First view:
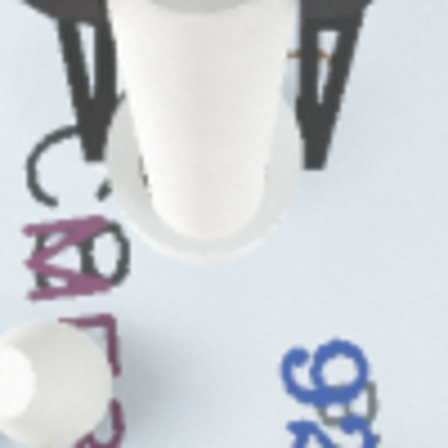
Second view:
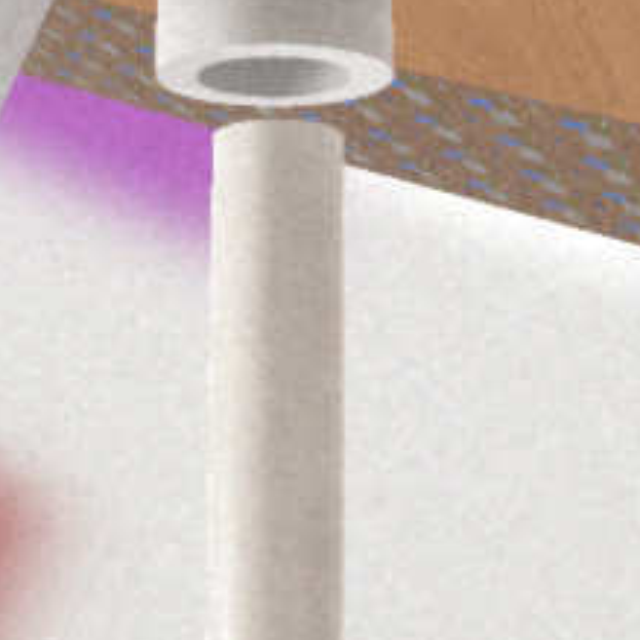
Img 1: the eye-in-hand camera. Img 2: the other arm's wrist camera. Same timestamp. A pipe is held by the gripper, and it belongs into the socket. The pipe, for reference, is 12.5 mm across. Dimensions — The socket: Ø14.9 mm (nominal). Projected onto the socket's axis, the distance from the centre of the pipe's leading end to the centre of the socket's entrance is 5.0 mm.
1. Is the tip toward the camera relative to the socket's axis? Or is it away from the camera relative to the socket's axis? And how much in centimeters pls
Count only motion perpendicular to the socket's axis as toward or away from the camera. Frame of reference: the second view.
away, 0.36 cm

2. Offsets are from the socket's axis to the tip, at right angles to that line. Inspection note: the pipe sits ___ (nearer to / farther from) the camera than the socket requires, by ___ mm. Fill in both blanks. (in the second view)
Farther from, 3.6 mm

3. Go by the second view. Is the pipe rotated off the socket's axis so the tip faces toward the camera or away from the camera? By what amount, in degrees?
away, 3°

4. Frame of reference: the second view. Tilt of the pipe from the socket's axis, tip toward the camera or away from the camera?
away

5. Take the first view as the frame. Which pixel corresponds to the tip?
(206, 183)

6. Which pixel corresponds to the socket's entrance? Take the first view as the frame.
(204, 155)

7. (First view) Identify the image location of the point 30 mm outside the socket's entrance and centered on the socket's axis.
(204, 125)

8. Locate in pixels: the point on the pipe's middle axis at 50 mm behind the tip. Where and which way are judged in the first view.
(204, 99)

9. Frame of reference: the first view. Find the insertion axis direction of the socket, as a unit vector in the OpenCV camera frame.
[0.01, 0.02, 1.00]

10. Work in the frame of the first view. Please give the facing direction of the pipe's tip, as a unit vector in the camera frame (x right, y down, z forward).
[0.02, 0.08, 1.00]

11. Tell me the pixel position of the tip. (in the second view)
(278, 137)

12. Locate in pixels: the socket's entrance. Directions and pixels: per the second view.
(274, 78)

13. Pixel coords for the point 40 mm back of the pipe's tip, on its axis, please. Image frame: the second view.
(276, 562)

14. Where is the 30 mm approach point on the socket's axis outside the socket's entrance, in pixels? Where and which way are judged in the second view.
(274, 400)

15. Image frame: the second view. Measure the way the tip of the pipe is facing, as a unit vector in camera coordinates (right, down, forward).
[0.01, -0.96, 0.29]

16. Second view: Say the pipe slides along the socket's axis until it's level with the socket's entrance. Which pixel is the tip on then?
(278, 87)

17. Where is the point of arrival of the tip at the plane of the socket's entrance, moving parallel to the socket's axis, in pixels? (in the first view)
(206, 187)
